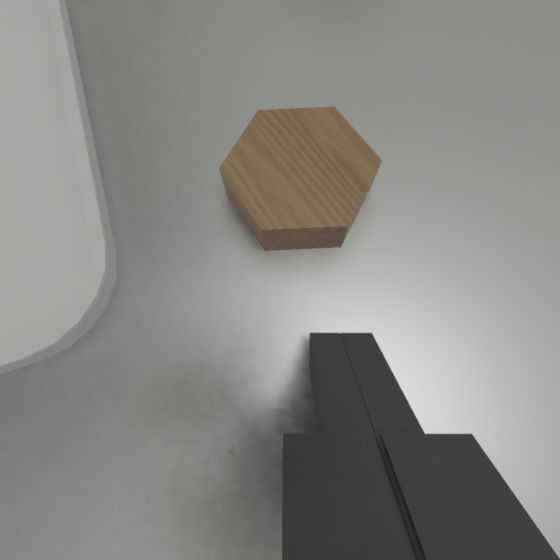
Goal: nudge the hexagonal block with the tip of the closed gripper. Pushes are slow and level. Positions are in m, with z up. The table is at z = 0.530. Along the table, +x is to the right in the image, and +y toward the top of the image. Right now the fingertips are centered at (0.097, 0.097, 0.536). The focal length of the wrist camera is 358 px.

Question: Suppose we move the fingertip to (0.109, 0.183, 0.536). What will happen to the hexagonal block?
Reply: It slides, and turns counterclockwise by about 35° (seen from above).
